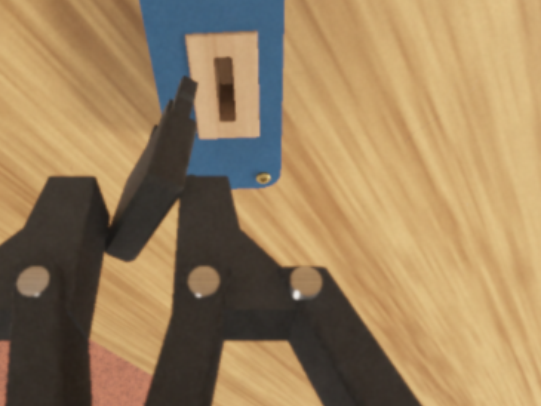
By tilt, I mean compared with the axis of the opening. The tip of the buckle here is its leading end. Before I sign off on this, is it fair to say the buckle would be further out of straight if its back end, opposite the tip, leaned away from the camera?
No

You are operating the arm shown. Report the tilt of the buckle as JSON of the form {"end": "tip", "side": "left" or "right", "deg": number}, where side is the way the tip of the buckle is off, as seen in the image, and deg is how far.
{"end": "tip", "side": "right", "deg": 5}

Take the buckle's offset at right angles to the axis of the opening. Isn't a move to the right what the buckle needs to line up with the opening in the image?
Yes

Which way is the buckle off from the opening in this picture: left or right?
left

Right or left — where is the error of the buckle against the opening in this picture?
Left

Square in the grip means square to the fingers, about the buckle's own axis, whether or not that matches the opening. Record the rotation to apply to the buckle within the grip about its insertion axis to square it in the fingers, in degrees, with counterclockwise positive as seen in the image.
+29°

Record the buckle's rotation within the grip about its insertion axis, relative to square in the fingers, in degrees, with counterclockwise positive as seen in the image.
-29°

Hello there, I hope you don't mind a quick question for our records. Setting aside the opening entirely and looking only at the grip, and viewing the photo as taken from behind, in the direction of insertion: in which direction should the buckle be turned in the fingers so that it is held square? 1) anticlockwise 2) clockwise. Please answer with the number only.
1

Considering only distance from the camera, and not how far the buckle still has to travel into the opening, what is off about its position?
It is too close to the camera

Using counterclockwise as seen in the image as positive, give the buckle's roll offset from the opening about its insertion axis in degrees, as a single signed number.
-32
